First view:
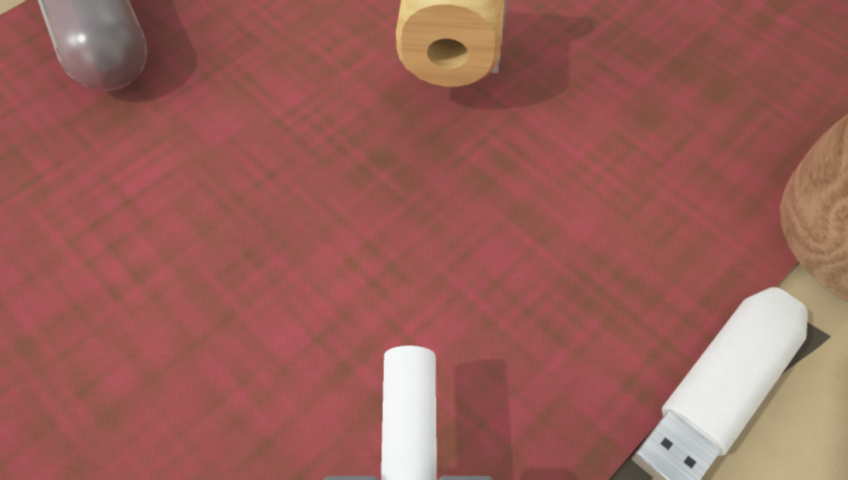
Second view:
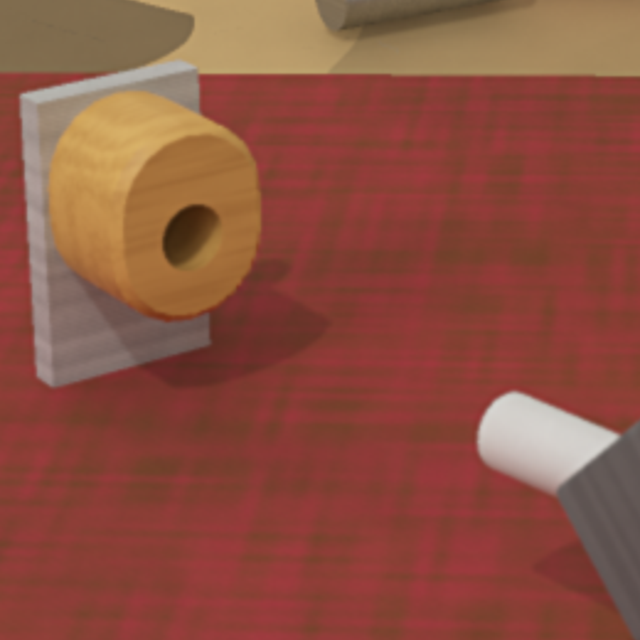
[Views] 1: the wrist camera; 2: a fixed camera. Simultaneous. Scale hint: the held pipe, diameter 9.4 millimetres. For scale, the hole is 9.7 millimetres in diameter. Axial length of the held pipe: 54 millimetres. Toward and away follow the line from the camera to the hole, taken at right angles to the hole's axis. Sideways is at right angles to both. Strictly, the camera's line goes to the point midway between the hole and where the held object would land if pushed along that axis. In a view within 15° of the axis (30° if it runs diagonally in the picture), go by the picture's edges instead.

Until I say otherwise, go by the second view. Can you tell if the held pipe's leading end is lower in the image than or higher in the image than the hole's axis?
lower

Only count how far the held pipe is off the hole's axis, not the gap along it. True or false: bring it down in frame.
False

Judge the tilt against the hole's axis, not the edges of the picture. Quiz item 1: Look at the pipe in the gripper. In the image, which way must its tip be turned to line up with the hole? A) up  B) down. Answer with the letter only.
A

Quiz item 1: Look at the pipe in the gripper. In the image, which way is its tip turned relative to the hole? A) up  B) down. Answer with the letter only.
B

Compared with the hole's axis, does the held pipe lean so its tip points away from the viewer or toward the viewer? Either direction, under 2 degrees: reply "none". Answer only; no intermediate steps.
toward
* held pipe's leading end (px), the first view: [409, 355]
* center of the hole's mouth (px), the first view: [447, 53]
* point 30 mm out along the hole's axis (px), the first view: [435, 157]
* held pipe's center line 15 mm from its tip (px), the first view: [409, 436]
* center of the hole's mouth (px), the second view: [192, 237]
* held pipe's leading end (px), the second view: [507, 431]
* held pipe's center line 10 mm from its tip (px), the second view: [565, 456]
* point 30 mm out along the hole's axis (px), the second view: [309, 302]
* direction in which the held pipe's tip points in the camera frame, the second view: [-0.63, -0.18, 0.76]
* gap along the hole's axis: 74 mm
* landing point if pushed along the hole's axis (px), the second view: [190, 251]
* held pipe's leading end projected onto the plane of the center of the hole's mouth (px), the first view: [445, 59]

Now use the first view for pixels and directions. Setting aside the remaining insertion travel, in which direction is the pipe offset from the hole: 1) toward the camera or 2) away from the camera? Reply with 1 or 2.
2
